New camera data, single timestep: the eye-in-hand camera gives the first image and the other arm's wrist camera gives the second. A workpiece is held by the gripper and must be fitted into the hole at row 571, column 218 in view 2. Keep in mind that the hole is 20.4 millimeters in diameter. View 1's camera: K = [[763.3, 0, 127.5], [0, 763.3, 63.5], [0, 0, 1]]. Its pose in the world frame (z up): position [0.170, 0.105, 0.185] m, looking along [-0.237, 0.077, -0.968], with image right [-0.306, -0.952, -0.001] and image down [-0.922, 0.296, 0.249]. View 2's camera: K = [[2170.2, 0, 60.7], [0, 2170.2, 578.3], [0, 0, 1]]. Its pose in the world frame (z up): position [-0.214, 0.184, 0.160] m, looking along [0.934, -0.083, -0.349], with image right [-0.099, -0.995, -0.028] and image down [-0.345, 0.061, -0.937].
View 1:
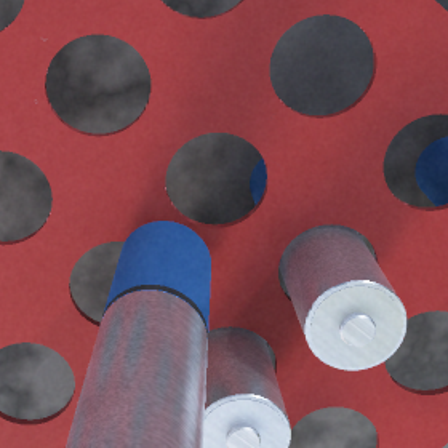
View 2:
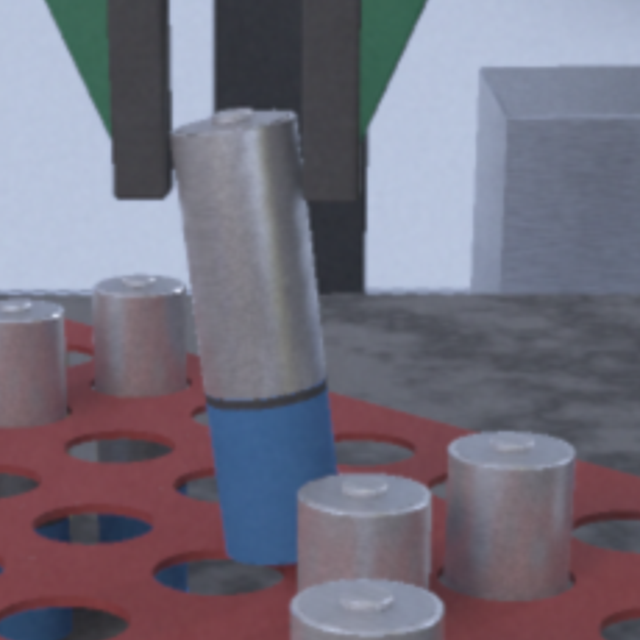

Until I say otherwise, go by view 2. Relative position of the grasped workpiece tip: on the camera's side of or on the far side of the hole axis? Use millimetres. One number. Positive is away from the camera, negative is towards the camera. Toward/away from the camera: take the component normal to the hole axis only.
5.5
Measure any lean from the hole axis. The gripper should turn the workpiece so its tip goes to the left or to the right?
So the tip goes to the left.
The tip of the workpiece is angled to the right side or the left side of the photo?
It is angled to the right side.
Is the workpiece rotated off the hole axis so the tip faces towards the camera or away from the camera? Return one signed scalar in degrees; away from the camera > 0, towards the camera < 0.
-1.1
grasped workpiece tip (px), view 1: (165, 261)
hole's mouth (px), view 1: (118, 286)
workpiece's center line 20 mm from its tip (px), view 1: (156, 318)
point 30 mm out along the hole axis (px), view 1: (116, 382)
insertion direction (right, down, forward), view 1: [0.00, -0.25, 0.97]
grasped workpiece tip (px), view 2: (285, 546)
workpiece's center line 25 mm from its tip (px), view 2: (266, 389)
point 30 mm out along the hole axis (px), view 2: (217, 380)
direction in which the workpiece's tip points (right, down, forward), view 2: [0.15, 0.94, 0.32]
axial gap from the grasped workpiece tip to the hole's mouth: 2.1 mm
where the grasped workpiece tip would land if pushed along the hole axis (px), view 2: (285, 559)
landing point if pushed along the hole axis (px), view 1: (165, 256)
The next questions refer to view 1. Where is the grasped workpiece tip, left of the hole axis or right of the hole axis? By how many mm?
9.7 mm right
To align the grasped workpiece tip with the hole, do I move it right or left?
left
